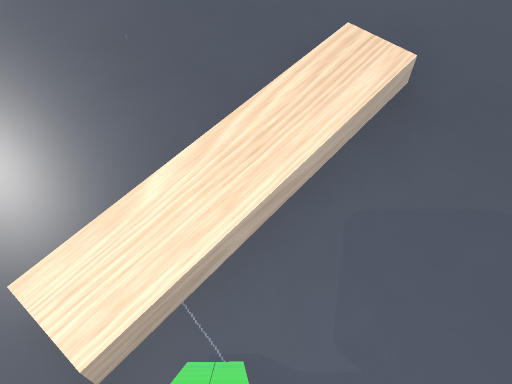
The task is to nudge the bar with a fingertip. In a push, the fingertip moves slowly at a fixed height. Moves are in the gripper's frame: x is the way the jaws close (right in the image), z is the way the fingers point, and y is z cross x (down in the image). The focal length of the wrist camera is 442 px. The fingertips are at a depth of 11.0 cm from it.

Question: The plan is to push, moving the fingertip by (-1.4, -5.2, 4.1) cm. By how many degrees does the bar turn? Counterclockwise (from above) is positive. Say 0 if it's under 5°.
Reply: -26
